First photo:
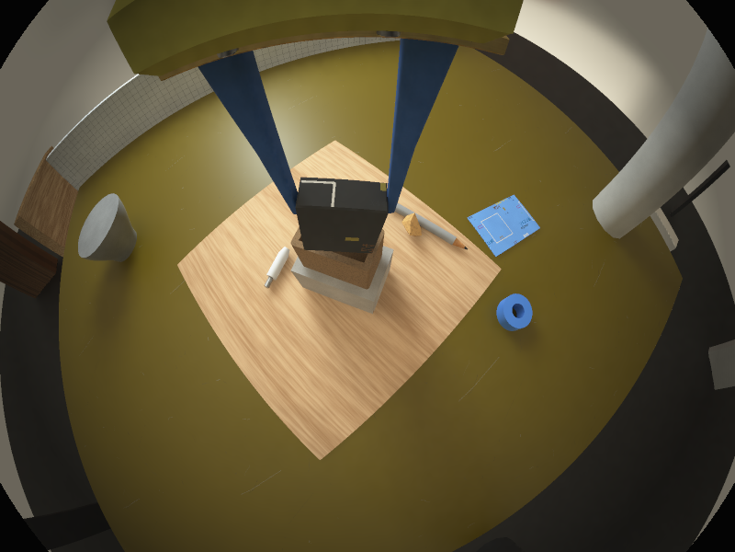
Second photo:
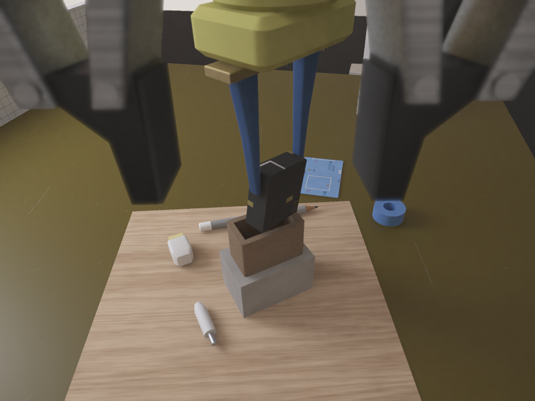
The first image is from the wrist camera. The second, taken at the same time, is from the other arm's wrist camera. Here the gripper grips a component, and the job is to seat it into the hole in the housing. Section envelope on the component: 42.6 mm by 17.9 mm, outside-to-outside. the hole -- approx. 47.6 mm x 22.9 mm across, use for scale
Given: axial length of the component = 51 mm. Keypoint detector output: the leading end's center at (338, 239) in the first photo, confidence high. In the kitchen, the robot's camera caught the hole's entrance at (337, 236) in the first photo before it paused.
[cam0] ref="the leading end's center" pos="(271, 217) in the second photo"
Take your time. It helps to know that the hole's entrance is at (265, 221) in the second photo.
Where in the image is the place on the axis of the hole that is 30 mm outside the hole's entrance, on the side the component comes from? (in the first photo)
(331, 210)
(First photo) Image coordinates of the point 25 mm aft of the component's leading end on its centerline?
(340, 219)
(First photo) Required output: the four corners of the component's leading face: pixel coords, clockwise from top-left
(308, 226), (370, 230), (370, 252), (305, 249)
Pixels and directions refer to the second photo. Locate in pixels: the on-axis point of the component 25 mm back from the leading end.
(275, 191)
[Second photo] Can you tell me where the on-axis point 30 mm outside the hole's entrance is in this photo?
(264, 192)
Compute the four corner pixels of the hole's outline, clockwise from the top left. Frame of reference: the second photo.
(233, 222), (283, 205), (297, 220), (245, 239)
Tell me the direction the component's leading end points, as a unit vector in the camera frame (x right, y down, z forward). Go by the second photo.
[-0.11, 0.82, 0.57]
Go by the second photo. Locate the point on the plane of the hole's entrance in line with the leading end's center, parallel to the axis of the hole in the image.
(272, 223)
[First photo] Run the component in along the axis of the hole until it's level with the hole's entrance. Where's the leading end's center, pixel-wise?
(339, 243)
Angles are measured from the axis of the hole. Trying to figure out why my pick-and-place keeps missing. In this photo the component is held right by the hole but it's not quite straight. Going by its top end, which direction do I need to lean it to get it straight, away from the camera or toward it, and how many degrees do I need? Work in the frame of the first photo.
Away from the camera, 5°
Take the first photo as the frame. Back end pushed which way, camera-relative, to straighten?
Away from the camera.
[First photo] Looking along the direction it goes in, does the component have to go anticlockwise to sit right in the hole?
No
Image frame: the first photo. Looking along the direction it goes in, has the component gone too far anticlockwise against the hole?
Yes
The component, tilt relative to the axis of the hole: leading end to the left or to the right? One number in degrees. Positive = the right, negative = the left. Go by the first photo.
-7
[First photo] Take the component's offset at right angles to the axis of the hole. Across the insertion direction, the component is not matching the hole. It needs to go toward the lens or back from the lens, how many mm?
Back from the lens, 5.7 mm.
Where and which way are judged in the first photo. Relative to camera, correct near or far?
Far
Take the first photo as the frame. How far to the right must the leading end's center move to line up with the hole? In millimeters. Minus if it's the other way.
-0.8
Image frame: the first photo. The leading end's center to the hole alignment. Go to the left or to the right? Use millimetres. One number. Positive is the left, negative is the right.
0.8
